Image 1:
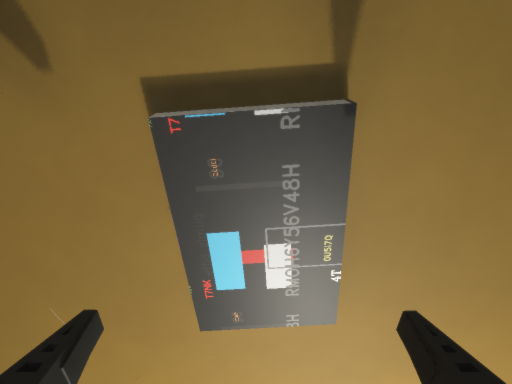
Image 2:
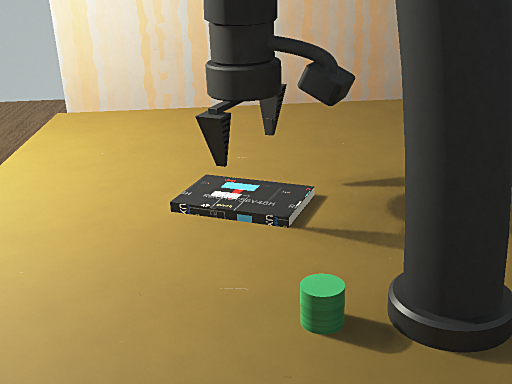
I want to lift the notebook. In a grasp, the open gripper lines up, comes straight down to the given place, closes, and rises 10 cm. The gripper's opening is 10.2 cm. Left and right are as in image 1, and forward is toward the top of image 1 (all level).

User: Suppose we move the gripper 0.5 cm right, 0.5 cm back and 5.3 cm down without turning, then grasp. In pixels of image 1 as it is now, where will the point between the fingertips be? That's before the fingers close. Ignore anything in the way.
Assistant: (262, 238)

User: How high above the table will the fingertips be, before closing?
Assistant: 0.8 cm

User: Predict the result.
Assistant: It's held firmly, and lifts cleanly.
